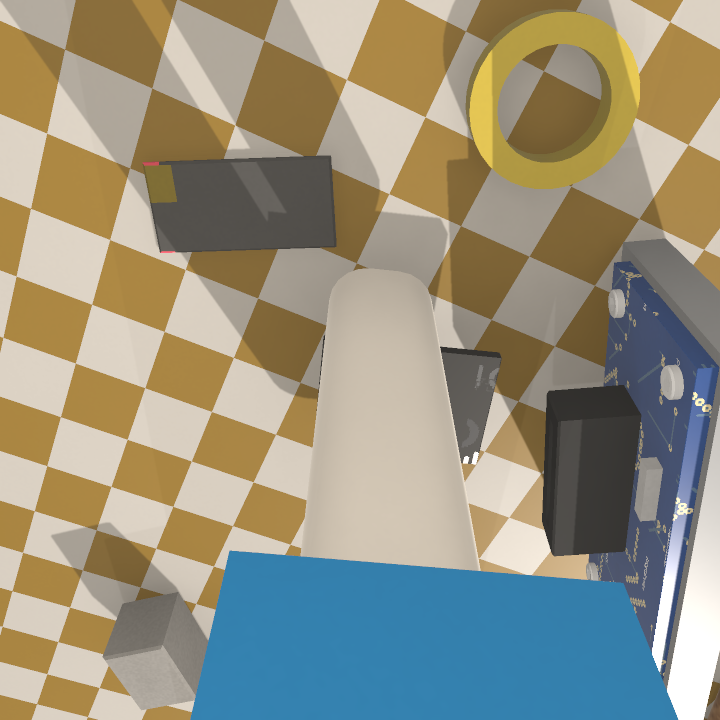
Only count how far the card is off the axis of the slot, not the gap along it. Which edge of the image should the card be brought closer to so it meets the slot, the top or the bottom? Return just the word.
bottom
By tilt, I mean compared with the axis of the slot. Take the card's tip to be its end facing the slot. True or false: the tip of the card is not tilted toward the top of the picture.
True
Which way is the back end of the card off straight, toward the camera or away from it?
Toward the camera, by 7°.
